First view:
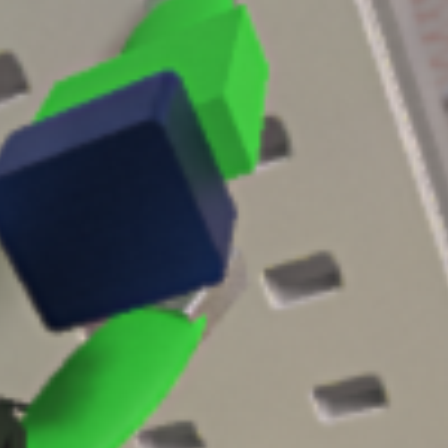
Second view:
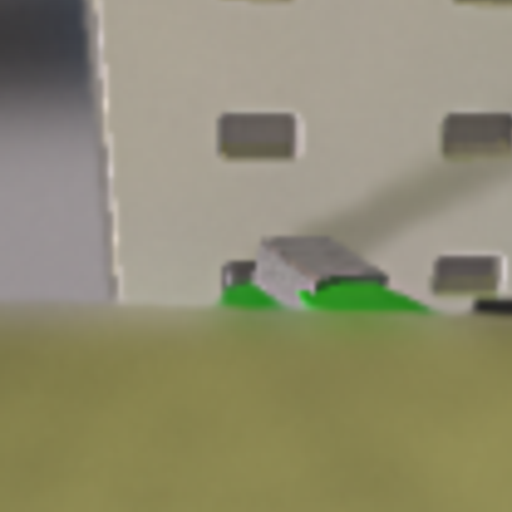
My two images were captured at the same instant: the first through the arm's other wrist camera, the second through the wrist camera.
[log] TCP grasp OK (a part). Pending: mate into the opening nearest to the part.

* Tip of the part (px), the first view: [211, 261]
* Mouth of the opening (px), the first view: [248, 148]
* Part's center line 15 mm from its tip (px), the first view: [132, 355]
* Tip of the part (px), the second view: [290, 258]
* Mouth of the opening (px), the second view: [259, 137]
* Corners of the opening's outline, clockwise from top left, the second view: [220, 115], [298, 115], [298, 159], [221, 159]
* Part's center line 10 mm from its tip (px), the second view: [347, 298]
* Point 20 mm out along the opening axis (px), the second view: [270, 211]
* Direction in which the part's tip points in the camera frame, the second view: [-0.65, -0.39, 0.66]
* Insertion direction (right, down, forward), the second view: [-0.23, -0.49, 0.84]
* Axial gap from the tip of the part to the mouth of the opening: 29.0 mm
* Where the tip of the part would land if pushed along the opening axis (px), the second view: [272, 143]
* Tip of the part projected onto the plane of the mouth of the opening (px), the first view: [234, 146]
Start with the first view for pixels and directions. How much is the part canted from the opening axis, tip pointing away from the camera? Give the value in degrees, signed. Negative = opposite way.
-16
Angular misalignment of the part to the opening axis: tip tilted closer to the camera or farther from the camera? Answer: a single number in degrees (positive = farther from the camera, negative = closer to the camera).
-16
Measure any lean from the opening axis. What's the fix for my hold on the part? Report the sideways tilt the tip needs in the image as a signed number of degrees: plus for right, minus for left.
-22°
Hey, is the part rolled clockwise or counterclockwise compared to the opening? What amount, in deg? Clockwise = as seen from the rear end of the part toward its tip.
11 degrees clockwise
